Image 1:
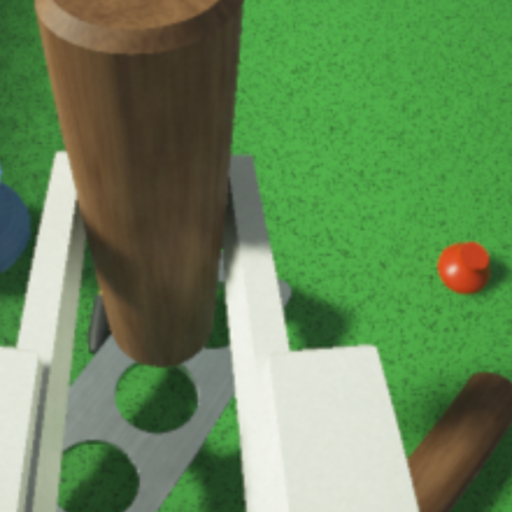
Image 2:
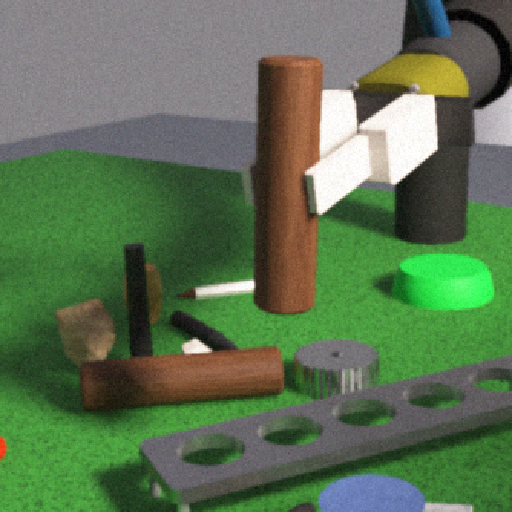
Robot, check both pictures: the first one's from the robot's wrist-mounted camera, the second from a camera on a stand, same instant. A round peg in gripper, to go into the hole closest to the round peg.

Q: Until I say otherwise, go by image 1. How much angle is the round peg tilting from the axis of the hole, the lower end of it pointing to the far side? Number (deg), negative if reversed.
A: 2

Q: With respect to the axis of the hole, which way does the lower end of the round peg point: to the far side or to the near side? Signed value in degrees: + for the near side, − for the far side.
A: -2

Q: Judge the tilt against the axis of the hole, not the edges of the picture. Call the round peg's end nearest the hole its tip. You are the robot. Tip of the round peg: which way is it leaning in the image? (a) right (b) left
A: a
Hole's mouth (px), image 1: (157,394)
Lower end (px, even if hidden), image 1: (161,322)
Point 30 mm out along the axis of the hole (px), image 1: (158,366)
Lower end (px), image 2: (284,306)
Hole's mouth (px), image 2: (290,430)
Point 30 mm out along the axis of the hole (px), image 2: (288,370)
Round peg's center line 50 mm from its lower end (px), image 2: (287,197)
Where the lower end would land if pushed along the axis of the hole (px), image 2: (288,431)
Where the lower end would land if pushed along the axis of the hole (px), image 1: (158,390)
